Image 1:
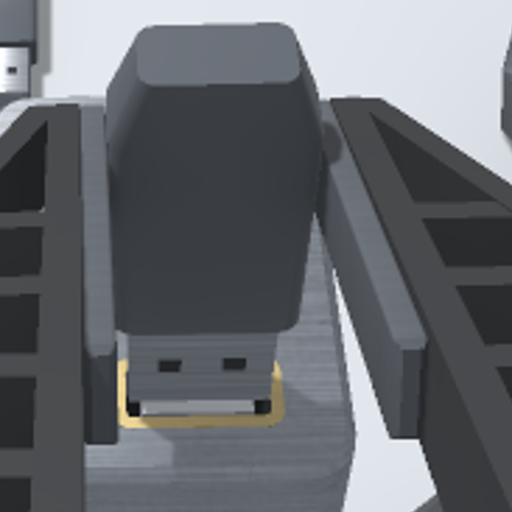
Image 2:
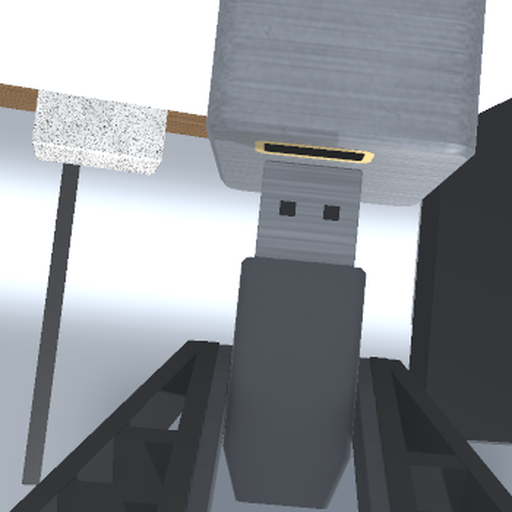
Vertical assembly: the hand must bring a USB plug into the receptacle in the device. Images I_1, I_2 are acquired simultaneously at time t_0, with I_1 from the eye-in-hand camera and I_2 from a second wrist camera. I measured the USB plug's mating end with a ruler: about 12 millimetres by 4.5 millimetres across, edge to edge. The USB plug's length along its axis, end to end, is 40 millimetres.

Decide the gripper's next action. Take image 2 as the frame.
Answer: It's lined up and straight, so slide it straight in.
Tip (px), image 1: (197, 379)
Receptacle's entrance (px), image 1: (197, 391)
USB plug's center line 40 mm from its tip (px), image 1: (217, 53)
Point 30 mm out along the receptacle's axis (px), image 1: (211, 166)
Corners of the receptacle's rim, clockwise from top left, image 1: (124, 369), (267, 366), (272, 415), (126, 417)
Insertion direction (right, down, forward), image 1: [0.04, 0.66, 0.75]
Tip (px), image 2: (312, 167)
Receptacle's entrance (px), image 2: (313, 152)
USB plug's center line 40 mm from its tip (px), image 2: (281, 501)
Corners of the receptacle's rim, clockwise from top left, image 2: (264, 142), (365, 153), (361, 161), (264, 151)
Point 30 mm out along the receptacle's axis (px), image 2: (290, 397)
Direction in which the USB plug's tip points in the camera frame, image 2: [0.09, -0.99, 0.12]
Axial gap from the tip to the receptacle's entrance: 2 mm
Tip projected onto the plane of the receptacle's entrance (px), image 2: (314, 152)
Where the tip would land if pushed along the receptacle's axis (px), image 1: (196, 392)
